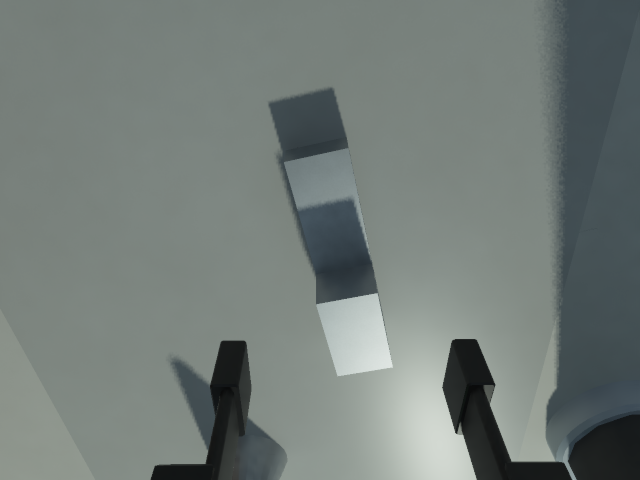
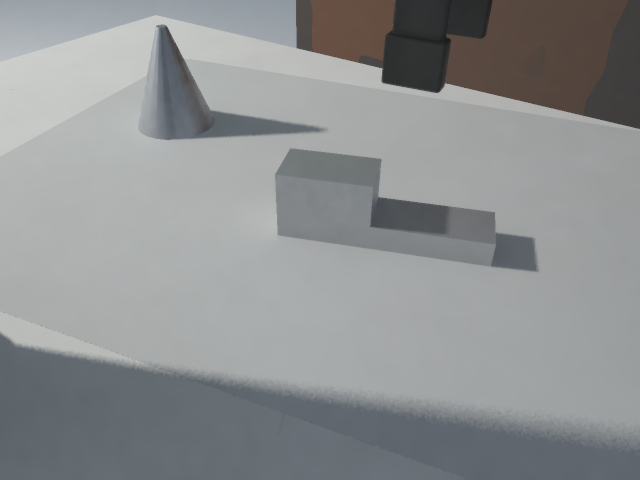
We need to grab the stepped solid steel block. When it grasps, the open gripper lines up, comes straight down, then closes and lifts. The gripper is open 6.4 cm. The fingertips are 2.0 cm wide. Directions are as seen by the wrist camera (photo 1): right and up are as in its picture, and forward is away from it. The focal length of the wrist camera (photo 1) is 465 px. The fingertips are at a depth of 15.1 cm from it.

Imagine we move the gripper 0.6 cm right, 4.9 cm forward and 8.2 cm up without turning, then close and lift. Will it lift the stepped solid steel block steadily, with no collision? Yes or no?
No
